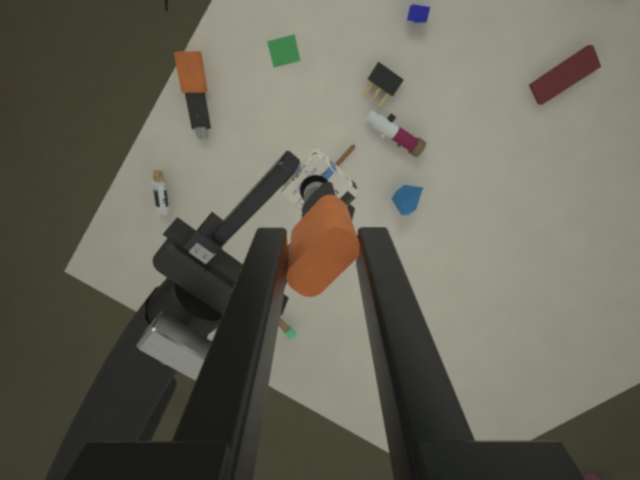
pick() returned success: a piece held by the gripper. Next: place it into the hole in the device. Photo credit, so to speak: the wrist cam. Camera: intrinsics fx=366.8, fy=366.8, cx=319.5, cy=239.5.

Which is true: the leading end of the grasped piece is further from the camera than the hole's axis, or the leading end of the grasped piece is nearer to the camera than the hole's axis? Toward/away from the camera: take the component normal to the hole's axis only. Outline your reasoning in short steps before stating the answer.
Tip at [316, 193], hole at [315, 190]
Gap along the axis ≈ 0.6 mm
Pushed straight in, it lands at [316, 192]
Its miss has a component of 2.4 px further from the camera
Scale that way ≈ 1.48 px/mm
Offset = 2.4 / 1.48 = 1.6 mm
Answer: further

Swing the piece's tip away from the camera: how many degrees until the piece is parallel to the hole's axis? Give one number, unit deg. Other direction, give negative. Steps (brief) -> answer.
If it were straight, the piece would be seen about 19° from end-on
It's seen about 15° from end-on
Its back end leans 19 - 15 = 4° nearer to the camera, so its tip points further from the camera
Answer: -4

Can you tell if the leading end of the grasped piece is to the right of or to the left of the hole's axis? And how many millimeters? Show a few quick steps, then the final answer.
Tip at [316, 193], hole at [315, 190]
Gap along the axis ≈ 0.6 mm
Pushed straight in, it lands at [316, 192]
Its miss has a component of 1.3 px to the right
Scale that way ≈ 1.55 px/mm
Offset = 1.3 / 1.55 = 0.8 mm
Answer: 0.8 mm right

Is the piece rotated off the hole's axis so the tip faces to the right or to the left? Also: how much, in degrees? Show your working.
Tip at [316, 193]
50 mm back along its center line: [318, 218]
If it were straight, that would be at [315, 224]
The difference has a component of 3.0 px to the right
At about 1.92 px/mm, that's 3.0 / 1.92 = 1.6 mm
Its back end leans asin(1.6 / 50) = 2° that way, so its tip points to the left
Answer: 2° left
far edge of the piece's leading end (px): [316, 202]
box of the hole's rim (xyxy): [300, 176, 330, 204]
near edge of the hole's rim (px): [316, 176]
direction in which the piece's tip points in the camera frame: [-0.03, -0.38, 0.93]
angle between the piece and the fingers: 3°
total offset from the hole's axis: 1.8 mm
